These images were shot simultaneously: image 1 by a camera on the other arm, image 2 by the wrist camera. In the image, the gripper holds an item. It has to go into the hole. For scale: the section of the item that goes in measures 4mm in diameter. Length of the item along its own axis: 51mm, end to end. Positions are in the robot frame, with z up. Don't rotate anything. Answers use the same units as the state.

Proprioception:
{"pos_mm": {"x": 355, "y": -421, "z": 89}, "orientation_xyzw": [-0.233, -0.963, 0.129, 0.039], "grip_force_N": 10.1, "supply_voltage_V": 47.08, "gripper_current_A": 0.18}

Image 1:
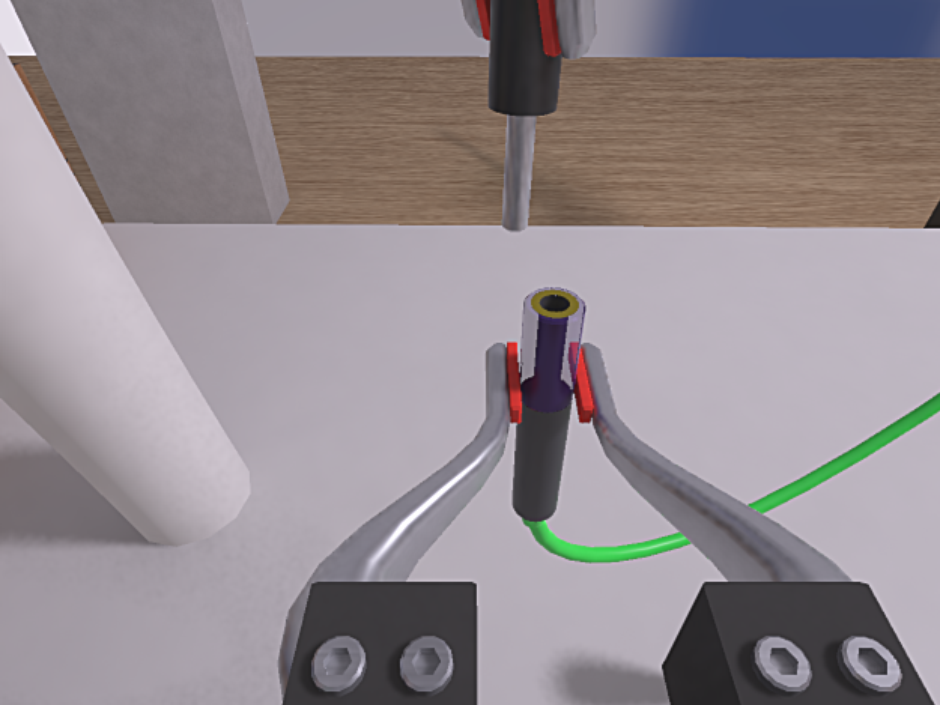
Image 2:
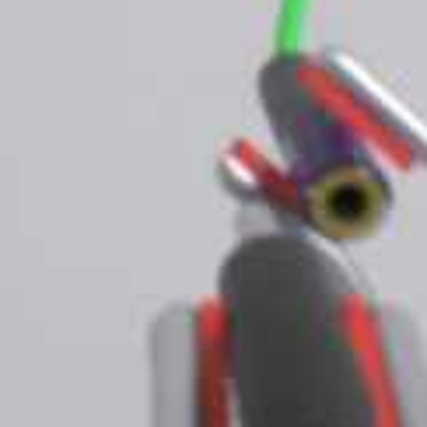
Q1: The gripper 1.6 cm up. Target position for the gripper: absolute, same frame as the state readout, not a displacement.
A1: {"x": 355, "y": -421, "z": 105}
